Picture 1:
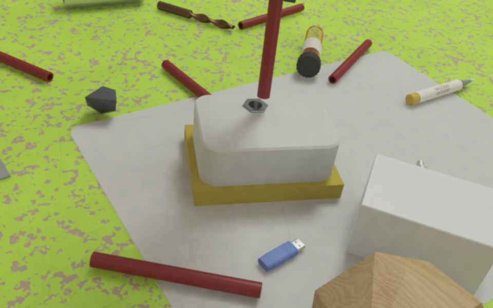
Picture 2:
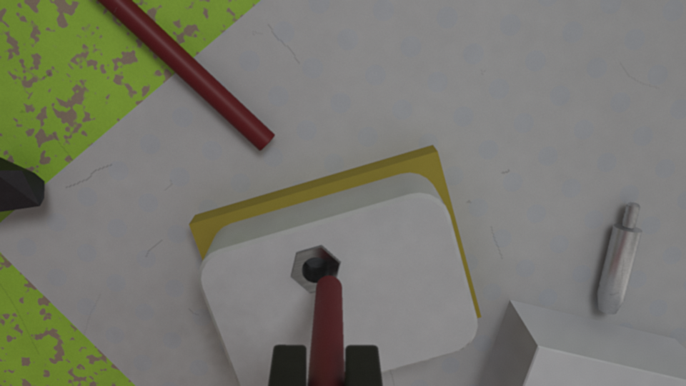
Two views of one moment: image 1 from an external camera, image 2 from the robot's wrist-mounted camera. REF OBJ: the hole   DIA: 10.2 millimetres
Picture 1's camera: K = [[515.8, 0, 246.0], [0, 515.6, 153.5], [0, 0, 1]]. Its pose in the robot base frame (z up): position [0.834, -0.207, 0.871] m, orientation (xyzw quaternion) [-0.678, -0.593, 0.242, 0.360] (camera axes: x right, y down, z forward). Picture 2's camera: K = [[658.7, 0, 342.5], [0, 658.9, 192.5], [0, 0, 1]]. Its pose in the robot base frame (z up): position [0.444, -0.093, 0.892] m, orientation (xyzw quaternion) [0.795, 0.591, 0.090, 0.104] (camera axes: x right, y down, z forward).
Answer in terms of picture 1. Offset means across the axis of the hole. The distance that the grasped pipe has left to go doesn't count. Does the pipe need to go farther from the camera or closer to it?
Farther from the camera, by 2.8 mm.
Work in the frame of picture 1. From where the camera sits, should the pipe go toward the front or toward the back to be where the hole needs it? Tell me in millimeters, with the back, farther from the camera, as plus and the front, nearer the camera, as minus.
+2.8 mm
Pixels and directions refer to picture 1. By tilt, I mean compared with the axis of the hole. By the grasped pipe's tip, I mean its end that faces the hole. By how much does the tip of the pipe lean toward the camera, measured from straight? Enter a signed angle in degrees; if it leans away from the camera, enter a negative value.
5°
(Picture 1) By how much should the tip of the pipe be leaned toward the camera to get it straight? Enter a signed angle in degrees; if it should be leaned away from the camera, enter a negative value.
-5°
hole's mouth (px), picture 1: (255, 104)
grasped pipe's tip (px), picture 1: (263, 96)
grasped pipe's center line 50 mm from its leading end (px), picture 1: (272, 28)
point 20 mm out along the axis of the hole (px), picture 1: (258, 80)
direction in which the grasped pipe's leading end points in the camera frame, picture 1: [-0.10, 0.83, 0.55]
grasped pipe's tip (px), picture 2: (329, 288)
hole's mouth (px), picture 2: (315, 270)
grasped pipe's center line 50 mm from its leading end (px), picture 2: (327, 347)
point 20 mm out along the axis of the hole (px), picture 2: (314, 293)
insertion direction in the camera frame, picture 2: [-0.02, -0.27, 0.96]
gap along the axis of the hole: 9.8 mm
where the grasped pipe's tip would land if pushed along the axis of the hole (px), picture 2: (329, 277)
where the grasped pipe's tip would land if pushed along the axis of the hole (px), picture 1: (261, 107)
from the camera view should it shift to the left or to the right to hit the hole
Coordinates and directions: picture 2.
to the left
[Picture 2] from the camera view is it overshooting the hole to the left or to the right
to the right
